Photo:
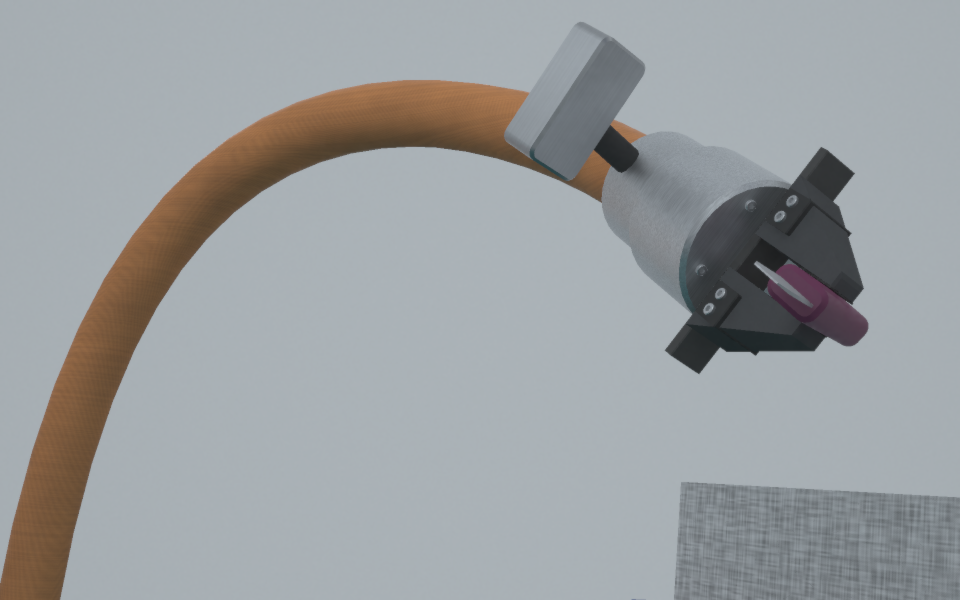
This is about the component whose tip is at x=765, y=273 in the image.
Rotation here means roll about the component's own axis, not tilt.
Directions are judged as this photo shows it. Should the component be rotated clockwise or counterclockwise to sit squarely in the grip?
Counterclockwise
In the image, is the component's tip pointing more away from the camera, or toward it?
Toward
